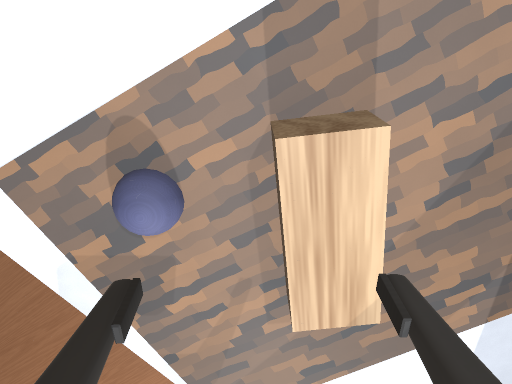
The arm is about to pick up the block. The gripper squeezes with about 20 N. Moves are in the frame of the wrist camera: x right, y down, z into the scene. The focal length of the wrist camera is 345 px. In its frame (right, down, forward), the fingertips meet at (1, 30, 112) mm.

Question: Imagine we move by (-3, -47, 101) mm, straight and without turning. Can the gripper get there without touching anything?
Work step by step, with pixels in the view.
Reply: Path of the gripper's tip: (260, 283) to (253, 163)
Height above the table: 126 mm to 15 mm
After 88 mm, a finger hits the block at (324, 172).
Answer: No

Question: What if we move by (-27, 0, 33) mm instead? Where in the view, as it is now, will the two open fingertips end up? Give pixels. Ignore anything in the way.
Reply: (103, 264) and (285, 260)

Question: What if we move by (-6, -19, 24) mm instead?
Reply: (146, 221) and (340, 218)
